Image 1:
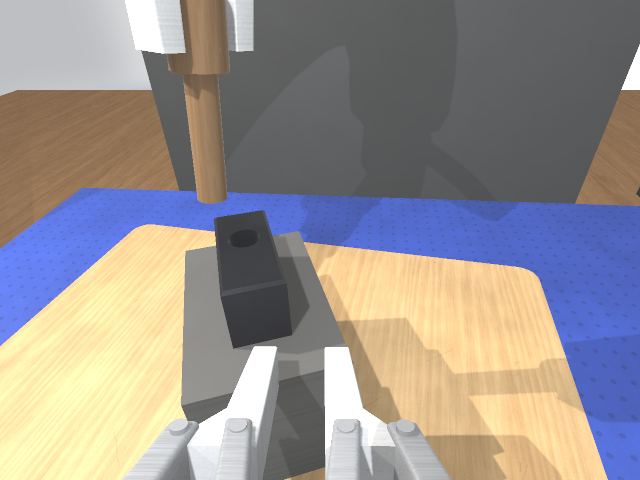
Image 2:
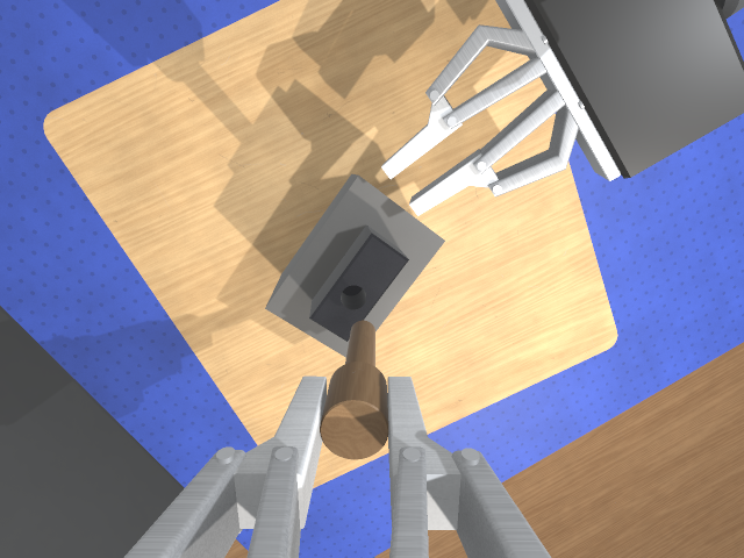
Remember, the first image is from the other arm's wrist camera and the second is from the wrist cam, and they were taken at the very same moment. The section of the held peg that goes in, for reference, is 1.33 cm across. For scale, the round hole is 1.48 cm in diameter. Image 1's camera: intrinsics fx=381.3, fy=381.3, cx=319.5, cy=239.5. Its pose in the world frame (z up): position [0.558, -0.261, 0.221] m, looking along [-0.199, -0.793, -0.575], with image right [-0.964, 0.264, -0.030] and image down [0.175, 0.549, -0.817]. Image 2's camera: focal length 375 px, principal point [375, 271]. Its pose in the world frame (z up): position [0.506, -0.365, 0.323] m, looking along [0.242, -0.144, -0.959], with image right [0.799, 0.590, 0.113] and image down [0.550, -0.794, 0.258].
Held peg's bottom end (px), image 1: [212, 197]
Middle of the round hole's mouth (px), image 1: [244, 238]
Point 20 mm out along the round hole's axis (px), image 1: [237, 201]
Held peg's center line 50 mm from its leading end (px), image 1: [201, 80]
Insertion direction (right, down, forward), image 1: [0.03, 0.82, 0.58]
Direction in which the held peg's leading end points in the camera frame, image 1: [-0.05, 0.86, 0.50]
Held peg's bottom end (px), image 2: [363, 332]
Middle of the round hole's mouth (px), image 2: [353, 297]
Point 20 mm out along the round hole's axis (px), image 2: [355, 310]
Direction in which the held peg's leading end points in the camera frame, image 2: [0.01, -0.25, 0.97]
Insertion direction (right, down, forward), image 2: [-0.11, -0.26, 0.96]
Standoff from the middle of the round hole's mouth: 20 mm
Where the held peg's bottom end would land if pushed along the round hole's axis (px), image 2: [360, 318]
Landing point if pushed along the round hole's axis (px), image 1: [220, 233]
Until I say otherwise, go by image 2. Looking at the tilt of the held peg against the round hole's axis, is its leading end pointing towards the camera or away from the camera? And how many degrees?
Away, 1 degree
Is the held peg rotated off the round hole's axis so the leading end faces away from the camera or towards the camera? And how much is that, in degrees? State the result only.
Away, 1 degree
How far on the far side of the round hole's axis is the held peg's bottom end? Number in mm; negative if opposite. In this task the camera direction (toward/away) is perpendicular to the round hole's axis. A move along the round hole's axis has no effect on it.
13
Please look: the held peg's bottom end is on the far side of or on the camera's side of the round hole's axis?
Far side
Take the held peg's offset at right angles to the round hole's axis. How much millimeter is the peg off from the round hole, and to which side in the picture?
2 mm to the right
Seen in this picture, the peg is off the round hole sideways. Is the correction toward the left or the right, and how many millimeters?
Toward the left, 2 mm
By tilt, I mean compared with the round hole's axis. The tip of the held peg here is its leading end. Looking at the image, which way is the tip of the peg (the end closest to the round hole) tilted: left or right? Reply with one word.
right
